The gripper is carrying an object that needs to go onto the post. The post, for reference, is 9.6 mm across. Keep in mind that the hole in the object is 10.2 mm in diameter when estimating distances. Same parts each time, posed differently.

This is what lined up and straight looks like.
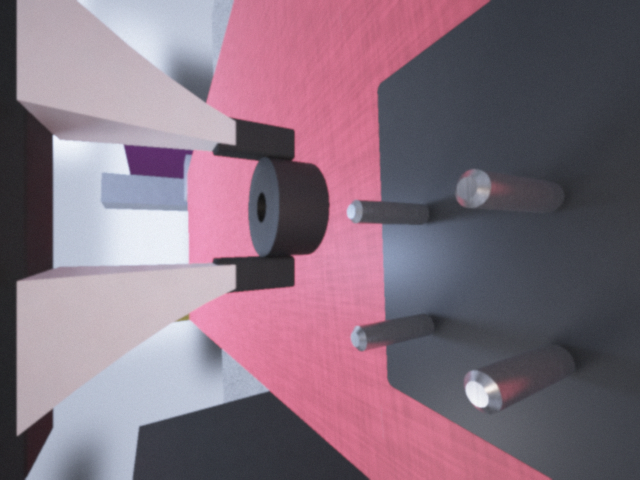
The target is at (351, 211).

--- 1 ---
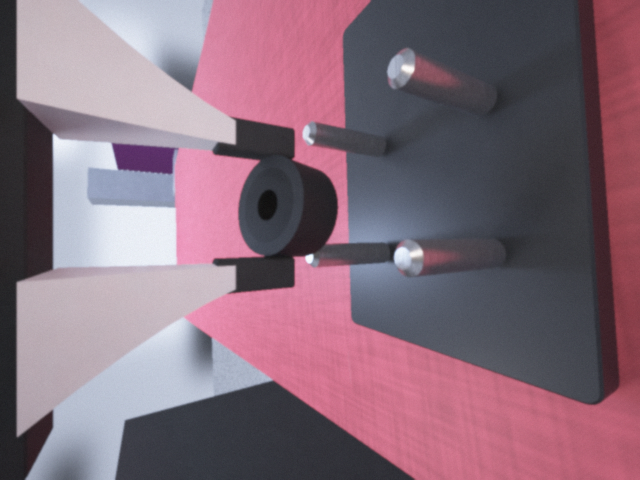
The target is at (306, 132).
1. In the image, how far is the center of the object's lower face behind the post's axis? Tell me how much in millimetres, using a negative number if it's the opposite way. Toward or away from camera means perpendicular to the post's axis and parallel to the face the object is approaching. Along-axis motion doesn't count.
-16.2
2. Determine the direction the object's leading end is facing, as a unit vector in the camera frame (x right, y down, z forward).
[0.65, 0.08, 0.75]

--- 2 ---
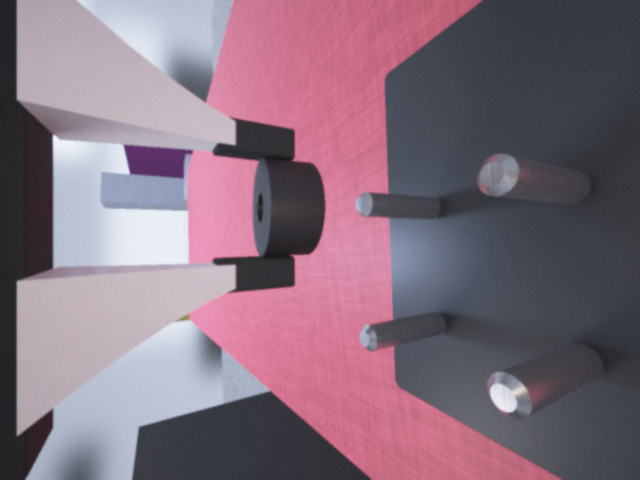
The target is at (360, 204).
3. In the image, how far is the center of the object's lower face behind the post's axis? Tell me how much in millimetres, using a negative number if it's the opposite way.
5.2
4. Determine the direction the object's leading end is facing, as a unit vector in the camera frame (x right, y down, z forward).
[0.93, -0.01, 0.38]

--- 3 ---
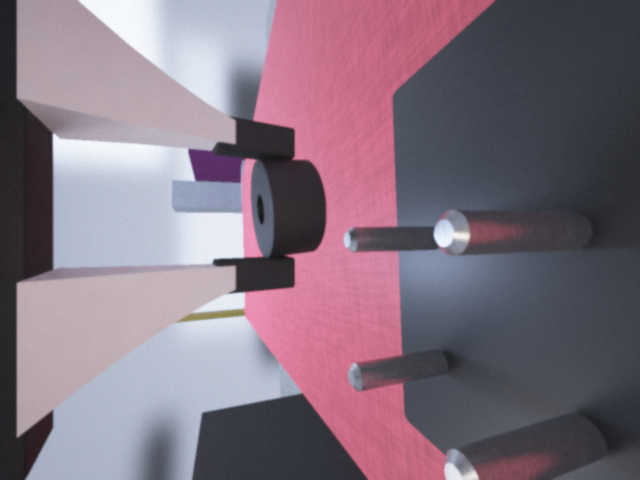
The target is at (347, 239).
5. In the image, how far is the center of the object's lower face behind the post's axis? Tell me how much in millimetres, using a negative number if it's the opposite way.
2.9
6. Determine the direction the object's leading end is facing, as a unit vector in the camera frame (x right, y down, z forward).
[0.91, -0.10, 0.40]

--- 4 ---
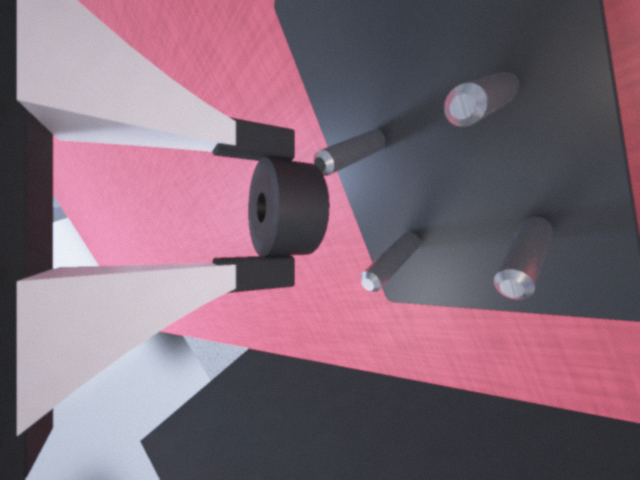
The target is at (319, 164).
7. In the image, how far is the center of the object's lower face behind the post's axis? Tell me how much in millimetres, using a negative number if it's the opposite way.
6.8
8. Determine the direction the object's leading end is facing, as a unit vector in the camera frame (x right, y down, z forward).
[0.87, 0.00, 0.49]

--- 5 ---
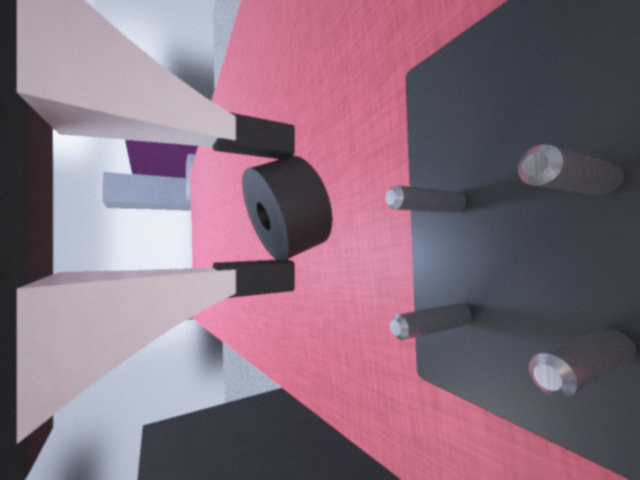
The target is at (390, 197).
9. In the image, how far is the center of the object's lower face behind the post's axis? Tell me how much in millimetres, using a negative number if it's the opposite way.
9.2
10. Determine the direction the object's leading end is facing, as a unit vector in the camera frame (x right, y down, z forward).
[0.81, -0.36, 0.46]

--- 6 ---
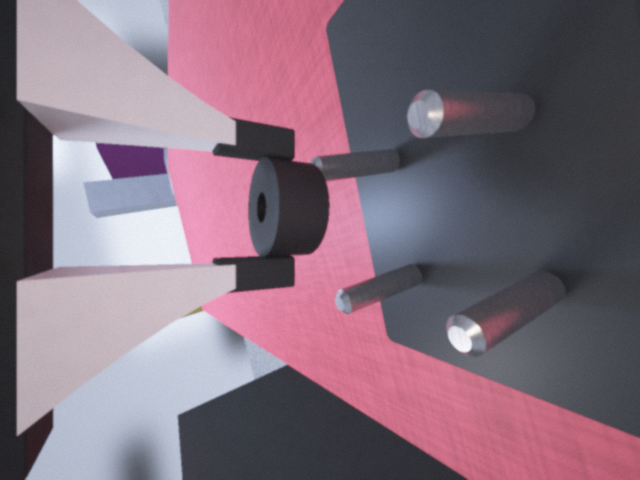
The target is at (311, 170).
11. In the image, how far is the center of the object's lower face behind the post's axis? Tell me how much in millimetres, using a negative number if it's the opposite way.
0.7
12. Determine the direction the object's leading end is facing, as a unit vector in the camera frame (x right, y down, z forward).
[0.87, 0.00, 0.49]

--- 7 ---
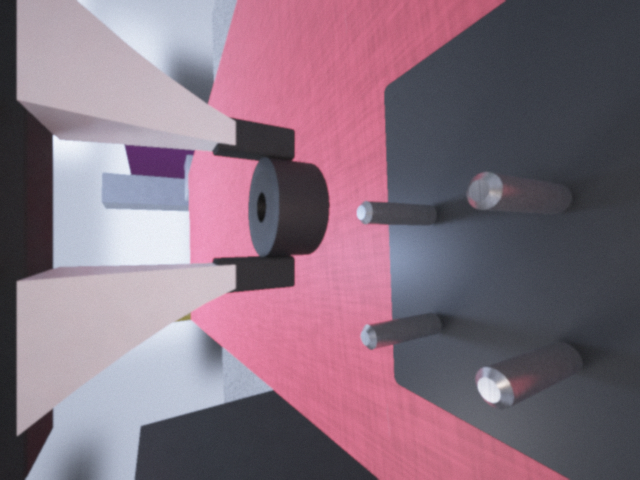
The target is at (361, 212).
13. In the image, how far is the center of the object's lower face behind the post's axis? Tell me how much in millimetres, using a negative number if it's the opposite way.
0.0
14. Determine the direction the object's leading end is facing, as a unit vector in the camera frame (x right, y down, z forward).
[0.87, 0.00, 0.49]
